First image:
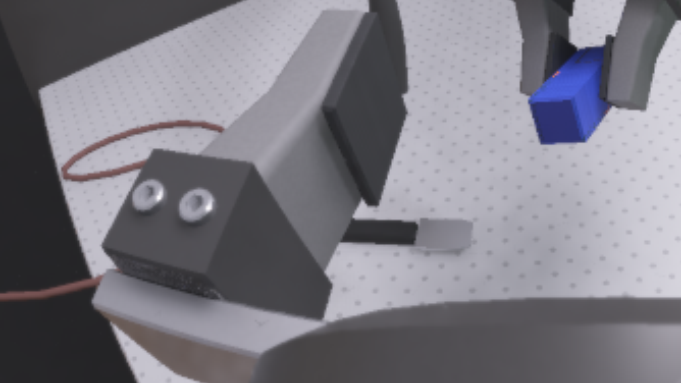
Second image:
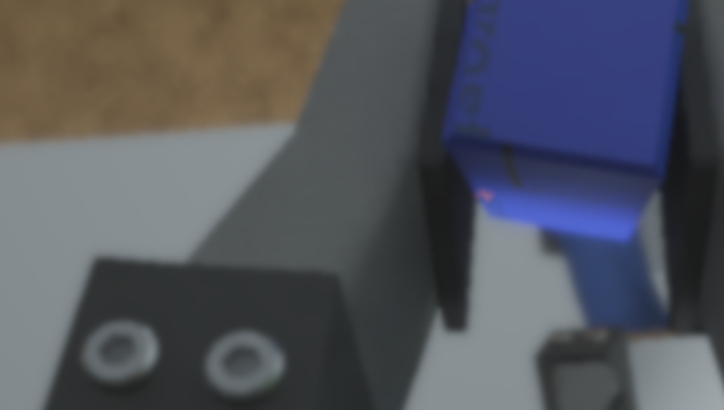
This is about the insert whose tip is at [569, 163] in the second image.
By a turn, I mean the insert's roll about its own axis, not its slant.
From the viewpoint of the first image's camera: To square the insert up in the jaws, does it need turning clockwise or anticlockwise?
clockwise

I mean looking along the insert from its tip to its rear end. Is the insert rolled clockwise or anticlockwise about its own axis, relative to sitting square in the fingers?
anticlockwise

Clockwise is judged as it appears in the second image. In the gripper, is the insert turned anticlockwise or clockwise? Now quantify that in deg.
9° clockwise

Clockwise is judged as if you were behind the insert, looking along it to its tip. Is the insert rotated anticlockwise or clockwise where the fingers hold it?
clockwise
